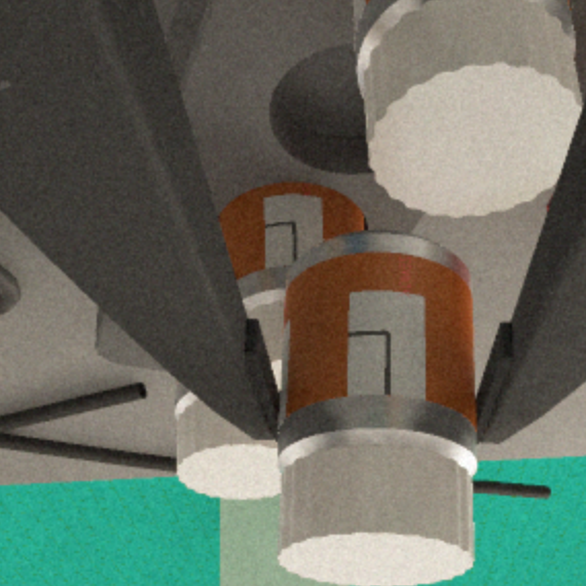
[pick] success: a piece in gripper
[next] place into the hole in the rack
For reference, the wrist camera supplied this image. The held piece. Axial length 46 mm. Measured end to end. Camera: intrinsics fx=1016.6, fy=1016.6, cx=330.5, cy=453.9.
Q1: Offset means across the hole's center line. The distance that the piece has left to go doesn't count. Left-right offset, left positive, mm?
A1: -1.5 mm
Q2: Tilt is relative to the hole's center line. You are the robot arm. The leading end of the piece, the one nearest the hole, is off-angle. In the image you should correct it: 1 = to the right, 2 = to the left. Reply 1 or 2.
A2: 2
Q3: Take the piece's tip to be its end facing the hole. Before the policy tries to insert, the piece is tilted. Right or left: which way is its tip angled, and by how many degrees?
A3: Right, 4.2 degrees
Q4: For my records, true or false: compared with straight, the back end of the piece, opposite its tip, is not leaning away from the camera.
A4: False
